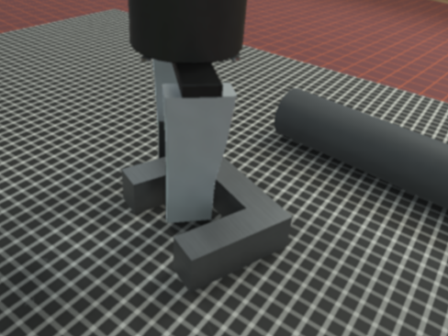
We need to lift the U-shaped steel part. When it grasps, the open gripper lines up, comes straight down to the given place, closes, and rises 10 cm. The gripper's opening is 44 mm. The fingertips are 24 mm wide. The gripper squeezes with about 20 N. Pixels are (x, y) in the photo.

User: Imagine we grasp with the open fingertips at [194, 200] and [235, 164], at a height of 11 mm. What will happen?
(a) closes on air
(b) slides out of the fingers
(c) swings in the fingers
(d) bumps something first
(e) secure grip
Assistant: e
